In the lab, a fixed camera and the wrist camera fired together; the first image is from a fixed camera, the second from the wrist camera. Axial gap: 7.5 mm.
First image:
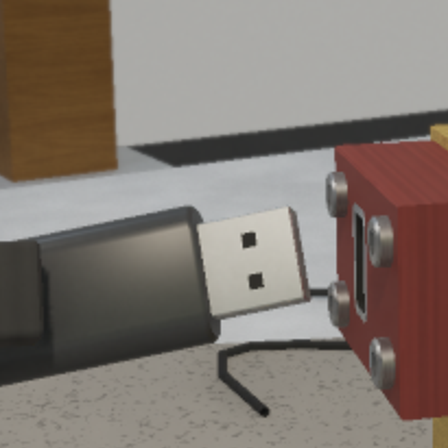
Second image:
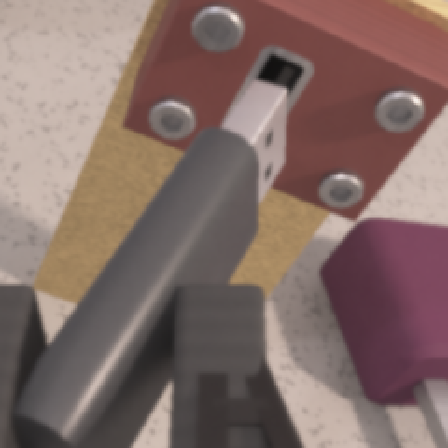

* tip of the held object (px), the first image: x=300, y=253
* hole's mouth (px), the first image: x=360, y=262
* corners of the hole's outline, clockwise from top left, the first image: x=355, y=210, x=363, y=219, x=365, y=314, x=356, y=304
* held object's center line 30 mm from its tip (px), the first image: x=66, y=301
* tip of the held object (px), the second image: x=269, y=122
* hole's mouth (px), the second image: x=266, y=97
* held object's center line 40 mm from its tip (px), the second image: x=111, y=368
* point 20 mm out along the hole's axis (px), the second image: x=256, y=198
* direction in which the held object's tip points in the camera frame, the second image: [0.42, -0.72, 0.55]
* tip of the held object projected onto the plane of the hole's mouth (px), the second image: x=273, y=86
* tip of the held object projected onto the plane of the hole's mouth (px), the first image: x=359, y=248
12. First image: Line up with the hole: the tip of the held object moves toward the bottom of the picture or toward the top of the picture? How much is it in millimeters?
down, 1.7 mm
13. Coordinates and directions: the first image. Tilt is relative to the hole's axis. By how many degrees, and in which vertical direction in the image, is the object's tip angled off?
7° up
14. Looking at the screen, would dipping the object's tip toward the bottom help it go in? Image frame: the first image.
Yes
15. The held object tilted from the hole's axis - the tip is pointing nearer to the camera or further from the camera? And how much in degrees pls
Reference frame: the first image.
nearer, 19 degrees
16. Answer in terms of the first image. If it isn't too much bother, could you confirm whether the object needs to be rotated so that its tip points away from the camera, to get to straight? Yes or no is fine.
Yes
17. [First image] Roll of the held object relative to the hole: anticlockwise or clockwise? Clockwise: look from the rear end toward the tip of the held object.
anticlockwise
